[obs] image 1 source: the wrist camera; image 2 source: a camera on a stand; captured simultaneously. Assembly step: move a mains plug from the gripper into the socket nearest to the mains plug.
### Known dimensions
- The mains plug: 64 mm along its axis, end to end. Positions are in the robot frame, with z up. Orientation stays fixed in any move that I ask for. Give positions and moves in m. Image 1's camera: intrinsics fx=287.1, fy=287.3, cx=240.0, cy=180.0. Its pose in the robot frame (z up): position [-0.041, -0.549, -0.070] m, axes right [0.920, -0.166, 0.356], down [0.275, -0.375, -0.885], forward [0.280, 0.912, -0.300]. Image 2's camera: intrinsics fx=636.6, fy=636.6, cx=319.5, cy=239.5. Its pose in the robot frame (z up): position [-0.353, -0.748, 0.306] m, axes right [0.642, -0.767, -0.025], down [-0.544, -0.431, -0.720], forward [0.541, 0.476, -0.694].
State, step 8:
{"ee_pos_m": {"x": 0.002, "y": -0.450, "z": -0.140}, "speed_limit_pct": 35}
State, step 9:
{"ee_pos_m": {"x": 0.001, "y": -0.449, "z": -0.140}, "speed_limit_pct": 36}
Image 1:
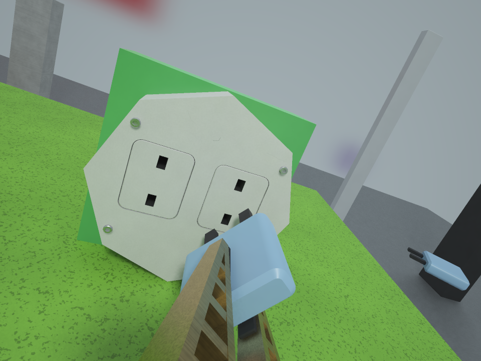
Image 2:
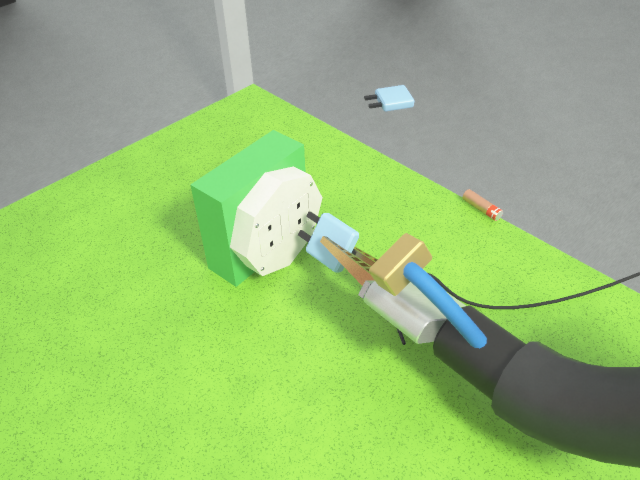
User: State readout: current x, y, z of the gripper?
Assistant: {"x": 0.001, "y": -0.449, "z": -0.140}

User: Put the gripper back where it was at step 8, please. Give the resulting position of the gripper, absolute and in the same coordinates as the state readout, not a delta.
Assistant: {"x": 0.002, "y": -0.450, "z": -0.140}
